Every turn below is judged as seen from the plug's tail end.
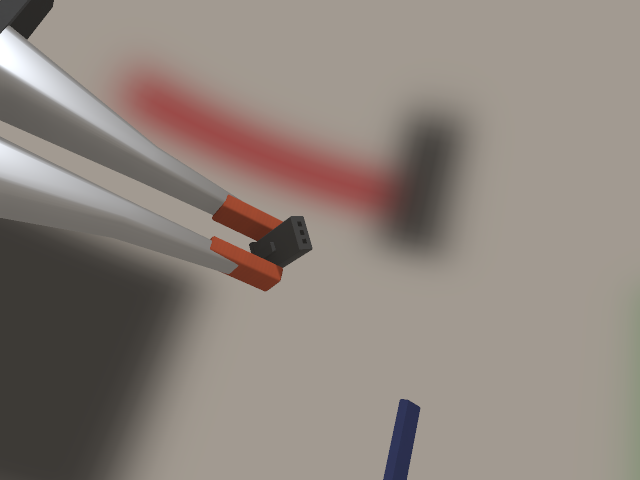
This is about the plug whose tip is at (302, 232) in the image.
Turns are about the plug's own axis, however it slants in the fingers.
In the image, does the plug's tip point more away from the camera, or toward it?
toward
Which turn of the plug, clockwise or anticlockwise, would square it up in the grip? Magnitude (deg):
31 degrees anticlockwise
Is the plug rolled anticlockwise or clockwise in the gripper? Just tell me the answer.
clockwise
